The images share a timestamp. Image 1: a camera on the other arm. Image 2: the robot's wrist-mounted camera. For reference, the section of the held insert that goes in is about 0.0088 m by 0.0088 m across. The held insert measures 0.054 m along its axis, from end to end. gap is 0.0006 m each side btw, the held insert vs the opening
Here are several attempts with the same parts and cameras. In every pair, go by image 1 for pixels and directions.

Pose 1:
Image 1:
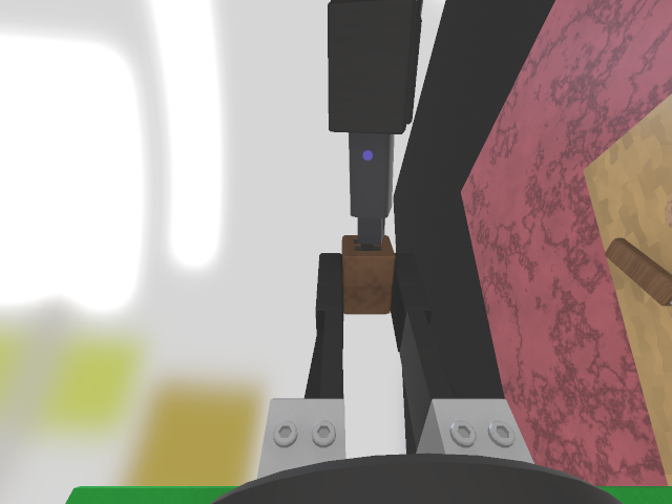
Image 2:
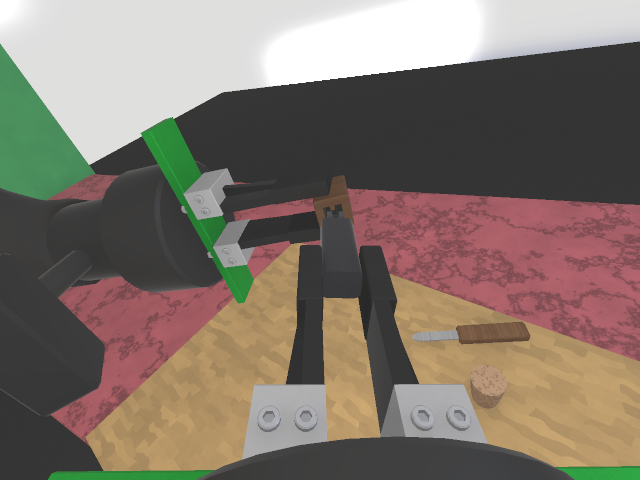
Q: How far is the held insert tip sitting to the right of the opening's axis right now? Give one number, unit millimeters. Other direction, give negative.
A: 2
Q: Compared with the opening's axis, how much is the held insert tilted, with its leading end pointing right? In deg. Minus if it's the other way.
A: 2
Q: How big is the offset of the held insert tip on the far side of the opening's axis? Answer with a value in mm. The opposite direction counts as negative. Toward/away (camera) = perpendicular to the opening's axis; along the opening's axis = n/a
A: 0
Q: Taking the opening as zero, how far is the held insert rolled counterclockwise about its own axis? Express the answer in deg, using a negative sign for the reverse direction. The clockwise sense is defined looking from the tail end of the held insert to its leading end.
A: -16
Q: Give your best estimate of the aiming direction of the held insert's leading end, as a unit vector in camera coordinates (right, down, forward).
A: [0.04, 0.89, 0.45]
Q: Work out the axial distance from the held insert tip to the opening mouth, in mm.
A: 2 mm

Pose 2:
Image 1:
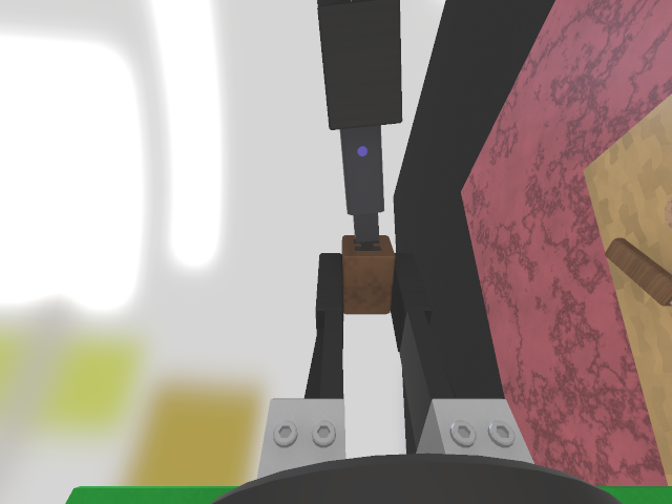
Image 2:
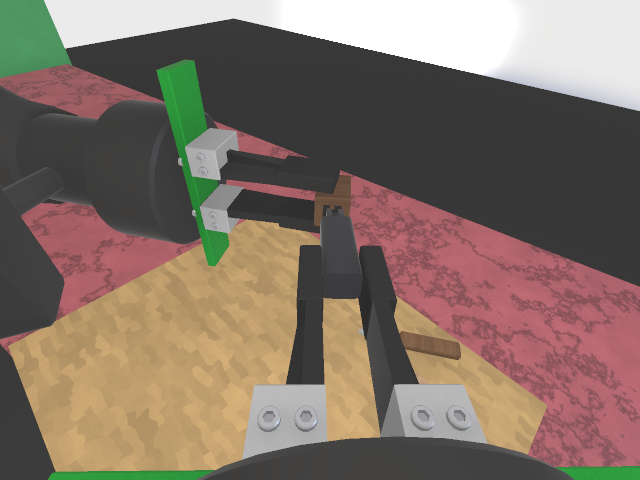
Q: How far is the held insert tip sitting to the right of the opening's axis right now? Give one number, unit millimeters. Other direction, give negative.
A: 0
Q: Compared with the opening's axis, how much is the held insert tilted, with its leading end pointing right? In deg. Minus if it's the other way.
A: 6
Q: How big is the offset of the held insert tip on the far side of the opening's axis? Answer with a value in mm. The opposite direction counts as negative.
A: 1
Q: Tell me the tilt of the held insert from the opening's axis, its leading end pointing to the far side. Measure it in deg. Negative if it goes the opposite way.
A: -4
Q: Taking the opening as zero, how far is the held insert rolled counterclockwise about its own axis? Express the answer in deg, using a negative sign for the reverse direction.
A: 0
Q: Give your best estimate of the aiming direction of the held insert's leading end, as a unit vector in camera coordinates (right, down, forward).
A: [0.10, 0.92, 0.38]
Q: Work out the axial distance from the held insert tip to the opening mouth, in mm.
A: 2 mm

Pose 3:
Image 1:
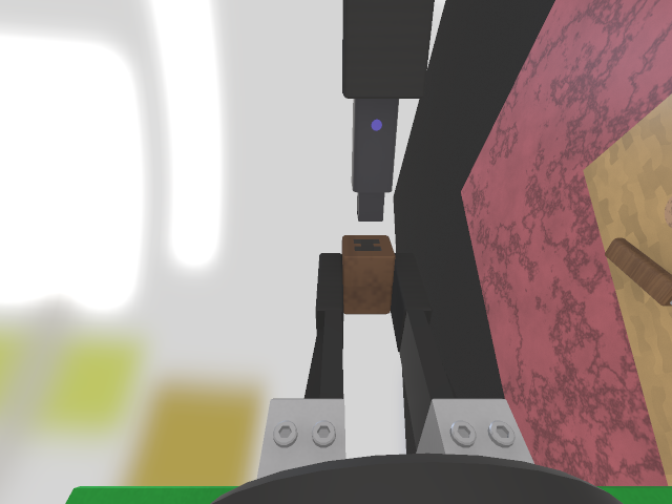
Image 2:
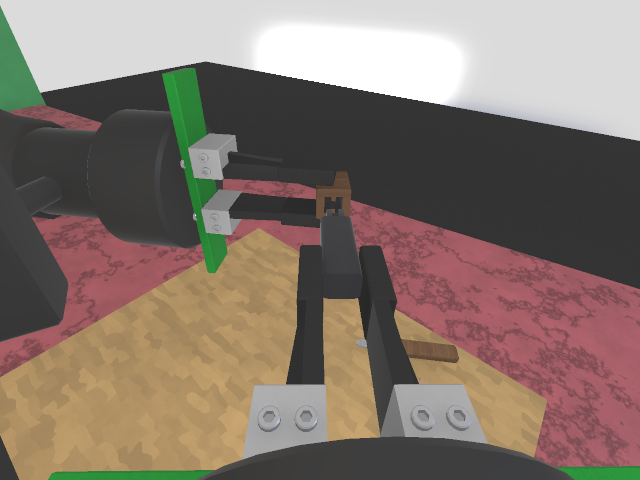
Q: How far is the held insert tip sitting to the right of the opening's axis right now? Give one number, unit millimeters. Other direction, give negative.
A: 0
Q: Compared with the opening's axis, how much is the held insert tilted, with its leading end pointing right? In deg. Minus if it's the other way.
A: 0
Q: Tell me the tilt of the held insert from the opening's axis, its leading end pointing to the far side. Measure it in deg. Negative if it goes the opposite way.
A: 0
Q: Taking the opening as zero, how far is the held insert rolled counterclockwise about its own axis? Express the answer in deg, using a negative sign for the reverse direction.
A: 0
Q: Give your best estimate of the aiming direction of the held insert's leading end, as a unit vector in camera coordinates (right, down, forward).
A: [0.00, 0.89, 0.45]
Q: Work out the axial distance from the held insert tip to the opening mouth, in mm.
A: 11 mm

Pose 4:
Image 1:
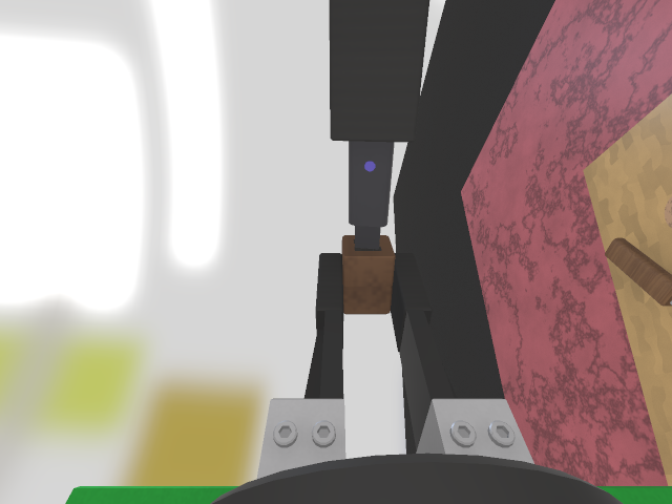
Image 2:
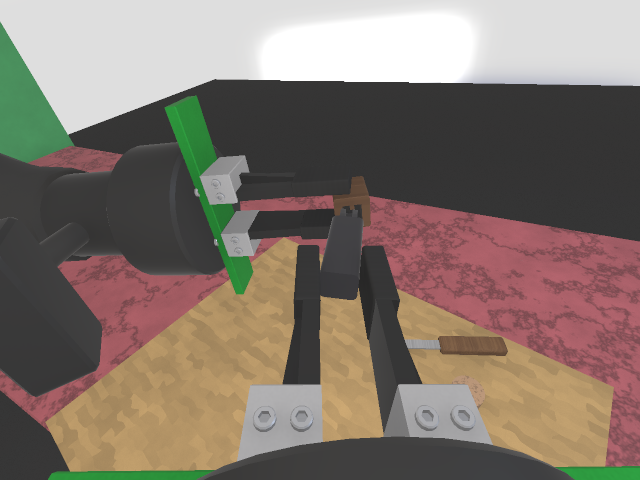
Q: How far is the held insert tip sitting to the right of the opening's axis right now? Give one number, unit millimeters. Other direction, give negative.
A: 0
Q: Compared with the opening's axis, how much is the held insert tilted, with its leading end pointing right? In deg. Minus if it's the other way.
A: 0
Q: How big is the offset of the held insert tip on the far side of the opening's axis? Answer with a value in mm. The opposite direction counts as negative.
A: -2
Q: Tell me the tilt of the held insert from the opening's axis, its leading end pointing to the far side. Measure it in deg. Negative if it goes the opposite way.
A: 10
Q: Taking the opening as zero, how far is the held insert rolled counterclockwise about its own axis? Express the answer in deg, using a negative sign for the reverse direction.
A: -9
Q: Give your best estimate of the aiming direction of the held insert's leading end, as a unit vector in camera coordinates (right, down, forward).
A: [0.02, 0.80, 0.60]
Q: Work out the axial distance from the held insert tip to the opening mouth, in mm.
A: 2 mm
